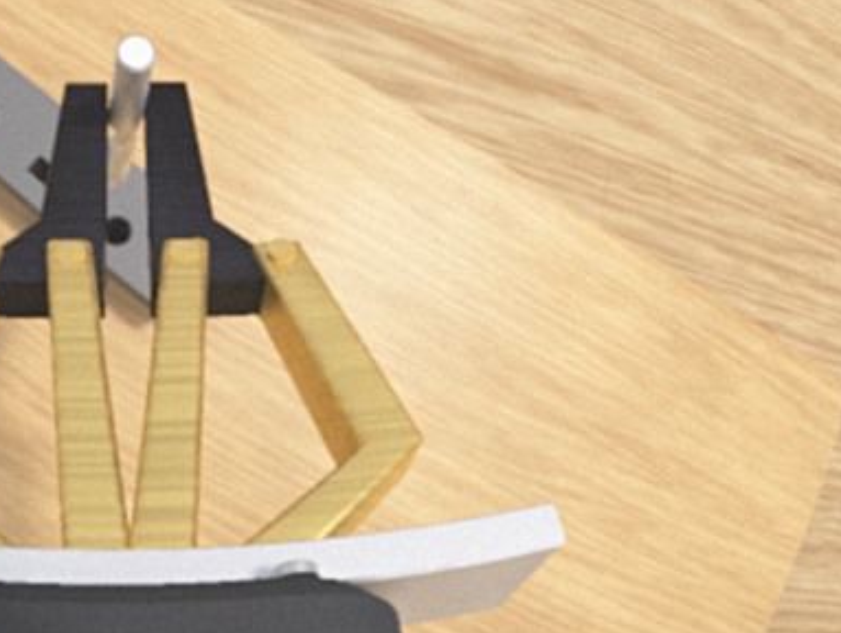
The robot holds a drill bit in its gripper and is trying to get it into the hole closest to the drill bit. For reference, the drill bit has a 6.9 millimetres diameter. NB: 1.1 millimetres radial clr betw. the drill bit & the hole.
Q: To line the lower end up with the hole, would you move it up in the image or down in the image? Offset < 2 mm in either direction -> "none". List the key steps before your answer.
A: Lower end at [114, 175], hole at [116, 230]
Gap along the axis ≈ 46.7 mm
Pushed straight in, it lands at [117, 218]
Its miss has a component of 12.4 px up in the image
Scale that way ≈ 3.12 px/mm
Offset = 12.4 / 3.12 = 4.0 mm
Answer: down
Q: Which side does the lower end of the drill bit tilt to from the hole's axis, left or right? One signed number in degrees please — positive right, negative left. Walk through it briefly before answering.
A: Lower end at [114, 175]
50 mm back along its center line: [127, 104]
If it were straight, that would be at [110, 102]
The difference has a component of 16.3 px right
At about 5.04 px/mm, that's 16.3 / 5.04 = 3.2 mm
Its tail end leans asin(3.2 / 50) = 4° that way, so its lower end points left
Answer: -4
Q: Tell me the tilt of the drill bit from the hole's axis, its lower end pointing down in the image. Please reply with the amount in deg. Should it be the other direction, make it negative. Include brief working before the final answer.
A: Lower end at [114, 175]
50 mm back along its center line: [127, 104]
If it were straight, that would be at [110, 102]
The difference has a component of 1.7 px down in the image
At about 4.68 px/mm, that's 1.7 / 4.68 = 0.4 mm
Its tail end leans asin(0.4 / 50) = 0° that way
Answer: 0
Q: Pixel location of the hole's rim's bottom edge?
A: [116, 245]
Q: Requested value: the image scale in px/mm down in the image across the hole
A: 3.1
